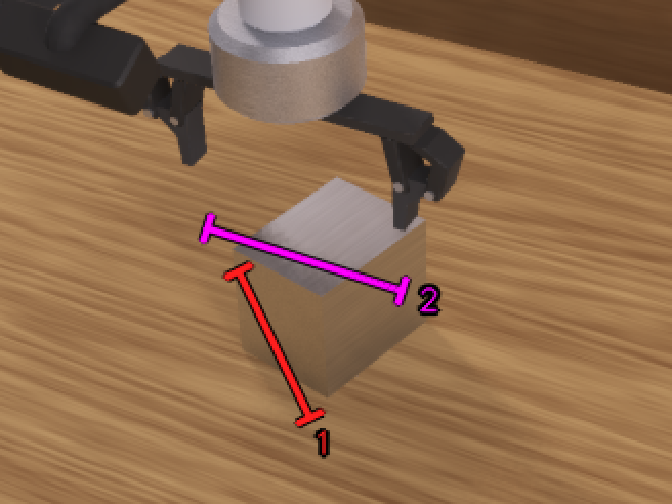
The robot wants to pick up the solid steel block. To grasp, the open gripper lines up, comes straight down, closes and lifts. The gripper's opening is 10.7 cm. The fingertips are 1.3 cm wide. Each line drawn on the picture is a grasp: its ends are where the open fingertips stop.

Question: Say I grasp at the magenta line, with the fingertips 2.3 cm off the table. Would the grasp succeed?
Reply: No
